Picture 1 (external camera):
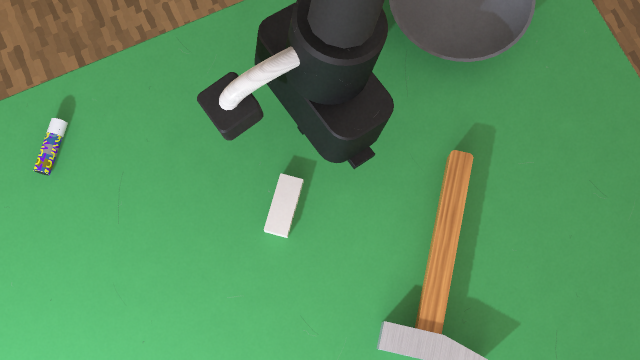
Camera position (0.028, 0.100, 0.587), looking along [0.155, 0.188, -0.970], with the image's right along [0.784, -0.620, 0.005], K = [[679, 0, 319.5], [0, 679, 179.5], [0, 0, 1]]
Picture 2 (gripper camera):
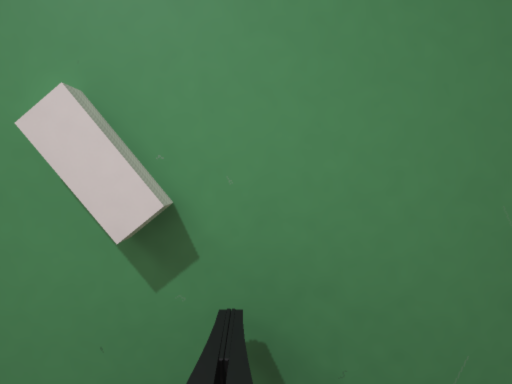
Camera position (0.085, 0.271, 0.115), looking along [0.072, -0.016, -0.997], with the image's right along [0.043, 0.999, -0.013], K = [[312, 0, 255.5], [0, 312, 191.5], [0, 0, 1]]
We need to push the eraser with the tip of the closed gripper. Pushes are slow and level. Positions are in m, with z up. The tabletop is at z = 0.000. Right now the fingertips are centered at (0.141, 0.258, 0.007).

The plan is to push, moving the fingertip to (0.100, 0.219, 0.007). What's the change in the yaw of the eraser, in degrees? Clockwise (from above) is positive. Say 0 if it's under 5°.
9

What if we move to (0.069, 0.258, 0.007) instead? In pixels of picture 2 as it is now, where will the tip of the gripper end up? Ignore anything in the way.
(221, 122)
